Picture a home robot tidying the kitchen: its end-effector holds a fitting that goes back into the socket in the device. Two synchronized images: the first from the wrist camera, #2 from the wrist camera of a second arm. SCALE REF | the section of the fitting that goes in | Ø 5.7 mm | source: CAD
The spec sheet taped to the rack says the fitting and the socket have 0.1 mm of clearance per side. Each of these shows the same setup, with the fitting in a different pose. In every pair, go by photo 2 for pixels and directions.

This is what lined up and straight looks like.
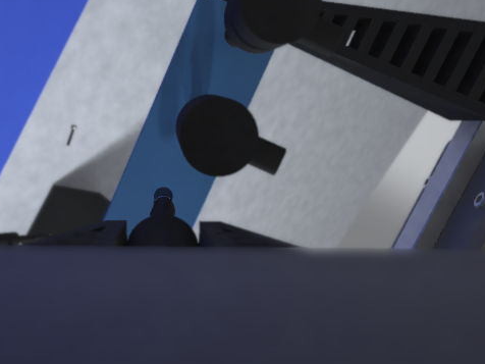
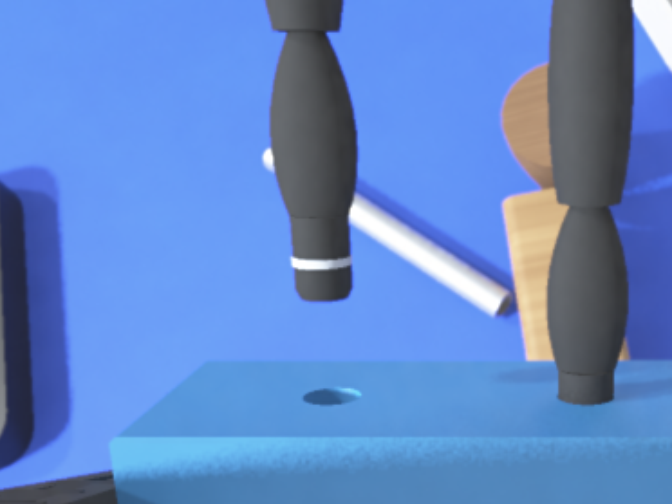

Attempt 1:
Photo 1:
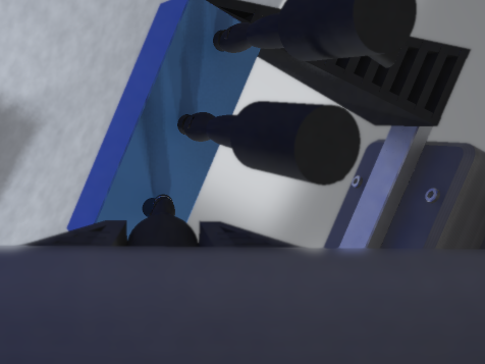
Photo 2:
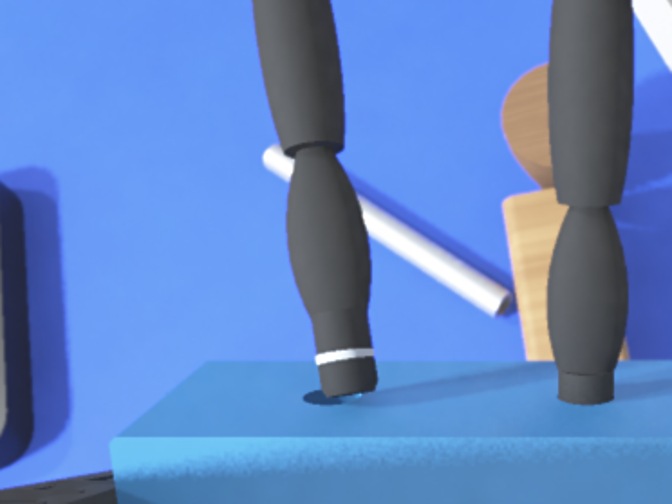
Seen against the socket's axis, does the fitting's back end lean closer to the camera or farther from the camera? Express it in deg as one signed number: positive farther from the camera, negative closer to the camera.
20
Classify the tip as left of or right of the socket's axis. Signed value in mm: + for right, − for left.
2
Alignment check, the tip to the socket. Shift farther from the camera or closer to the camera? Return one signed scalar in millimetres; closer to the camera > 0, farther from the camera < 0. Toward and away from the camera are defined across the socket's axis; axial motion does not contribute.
-3
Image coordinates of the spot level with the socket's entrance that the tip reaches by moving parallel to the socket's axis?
(352, 403)
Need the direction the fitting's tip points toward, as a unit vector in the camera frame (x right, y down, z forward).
[0.15, 0.99, -0.01]
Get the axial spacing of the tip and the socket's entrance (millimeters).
1 mm

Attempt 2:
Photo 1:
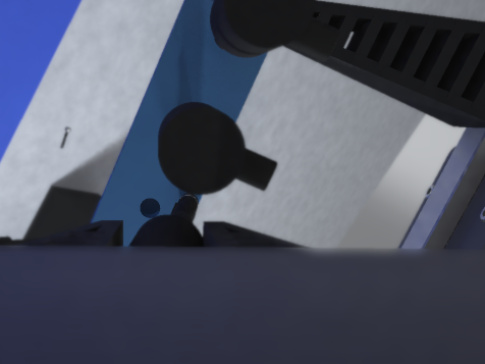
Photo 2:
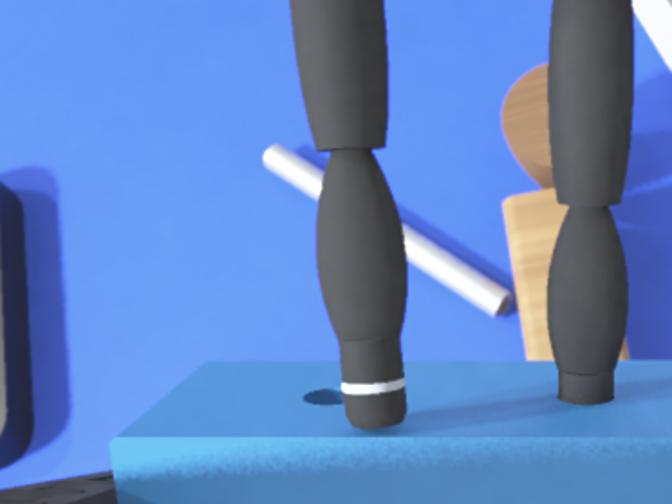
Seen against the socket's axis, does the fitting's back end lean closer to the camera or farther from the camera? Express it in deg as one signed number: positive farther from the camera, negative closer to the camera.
7
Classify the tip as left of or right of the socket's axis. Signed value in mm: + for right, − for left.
4
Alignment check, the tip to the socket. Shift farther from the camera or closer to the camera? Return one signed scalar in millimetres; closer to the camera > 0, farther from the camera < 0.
-11
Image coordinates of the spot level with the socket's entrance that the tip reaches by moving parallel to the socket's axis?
(377, 427)
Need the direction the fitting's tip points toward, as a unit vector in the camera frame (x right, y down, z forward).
[0.06, 0.98, 0.20]
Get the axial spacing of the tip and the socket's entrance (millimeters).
0 mm

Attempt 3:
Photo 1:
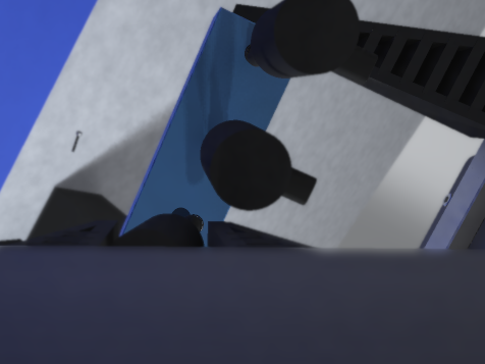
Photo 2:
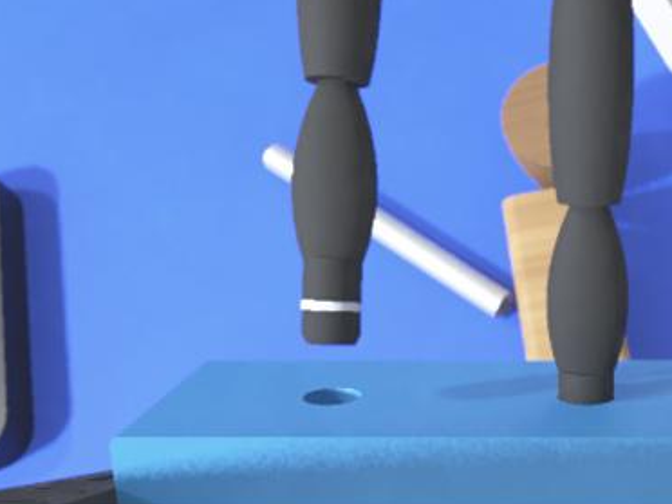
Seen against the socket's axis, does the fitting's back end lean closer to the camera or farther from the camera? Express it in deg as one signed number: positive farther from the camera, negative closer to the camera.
11
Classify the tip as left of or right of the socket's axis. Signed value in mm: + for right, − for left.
0
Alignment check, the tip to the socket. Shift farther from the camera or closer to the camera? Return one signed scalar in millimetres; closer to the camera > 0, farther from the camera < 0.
-4
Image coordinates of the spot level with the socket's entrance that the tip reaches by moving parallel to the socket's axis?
(335, 407)
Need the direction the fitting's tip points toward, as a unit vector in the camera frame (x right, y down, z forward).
[-0.05, 0.99, 0.11]
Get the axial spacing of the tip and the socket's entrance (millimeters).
6 mm

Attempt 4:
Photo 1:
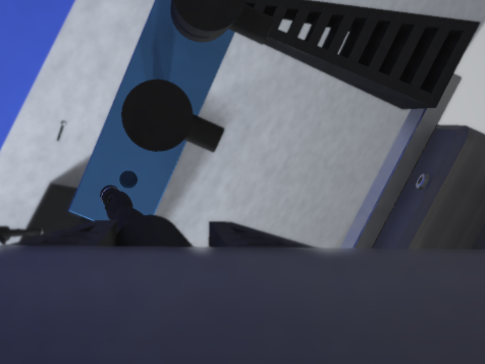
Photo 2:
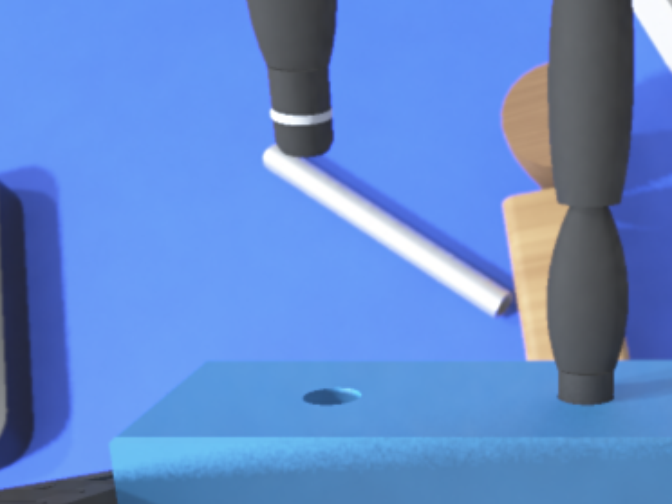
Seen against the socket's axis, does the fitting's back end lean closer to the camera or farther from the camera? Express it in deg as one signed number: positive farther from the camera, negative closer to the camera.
-16
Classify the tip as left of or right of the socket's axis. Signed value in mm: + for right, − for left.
-1
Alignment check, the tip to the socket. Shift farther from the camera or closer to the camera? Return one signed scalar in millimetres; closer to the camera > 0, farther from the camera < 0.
4
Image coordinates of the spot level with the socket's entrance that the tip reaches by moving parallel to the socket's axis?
(322, 386)
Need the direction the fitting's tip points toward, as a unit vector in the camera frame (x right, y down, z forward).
[-0.04, 0.83, 0.56]
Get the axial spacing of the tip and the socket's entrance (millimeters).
24 mm
